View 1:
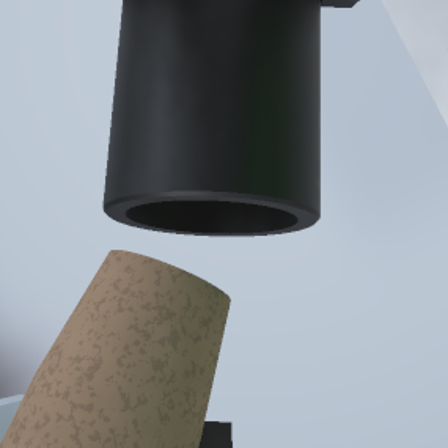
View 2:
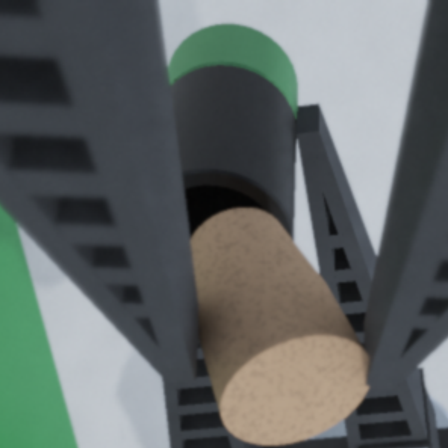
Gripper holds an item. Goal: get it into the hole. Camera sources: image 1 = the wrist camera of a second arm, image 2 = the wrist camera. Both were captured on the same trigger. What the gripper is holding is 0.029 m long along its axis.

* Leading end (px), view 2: [236, 250]
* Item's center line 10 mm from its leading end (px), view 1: [133, 366]
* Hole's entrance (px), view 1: [211, 218]
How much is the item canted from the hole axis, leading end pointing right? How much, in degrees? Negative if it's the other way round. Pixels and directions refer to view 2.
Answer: -19
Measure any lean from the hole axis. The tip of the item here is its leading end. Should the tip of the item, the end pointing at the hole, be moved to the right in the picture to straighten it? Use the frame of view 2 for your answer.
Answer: Yes
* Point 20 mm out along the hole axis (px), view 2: [202, 331]
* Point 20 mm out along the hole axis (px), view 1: [202, 412]
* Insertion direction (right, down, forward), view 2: [0.00, -0.77, 0.64]
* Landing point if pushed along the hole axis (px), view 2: [239, 223]
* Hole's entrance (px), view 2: [213, 239]
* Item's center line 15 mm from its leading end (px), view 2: [266, 320]
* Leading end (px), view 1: [169, 277]
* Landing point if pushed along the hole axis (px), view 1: [173, 220]
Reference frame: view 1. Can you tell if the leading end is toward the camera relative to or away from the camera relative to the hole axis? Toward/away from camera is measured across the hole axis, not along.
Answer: Away
